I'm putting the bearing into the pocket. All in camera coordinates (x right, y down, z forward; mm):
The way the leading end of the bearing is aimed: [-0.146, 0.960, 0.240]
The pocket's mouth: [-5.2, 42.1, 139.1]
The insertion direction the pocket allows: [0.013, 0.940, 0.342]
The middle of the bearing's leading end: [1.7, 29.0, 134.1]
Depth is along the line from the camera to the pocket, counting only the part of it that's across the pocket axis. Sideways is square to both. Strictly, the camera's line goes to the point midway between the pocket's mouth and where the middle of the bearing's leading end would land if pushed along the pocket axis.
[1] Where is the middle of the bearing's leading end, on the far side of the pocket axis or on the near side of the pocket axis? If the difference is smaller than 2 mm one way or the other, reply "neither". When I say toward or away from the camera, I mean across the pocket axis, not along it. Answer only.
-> neither
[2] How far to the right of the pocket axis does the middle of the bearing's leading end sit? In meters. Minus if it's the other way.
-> 0.0070
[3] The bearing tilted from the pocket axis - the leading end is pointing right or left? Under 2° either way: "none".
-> left
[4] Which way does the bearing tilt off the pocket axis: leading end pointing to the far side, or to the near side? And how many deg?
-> 6° to the near side
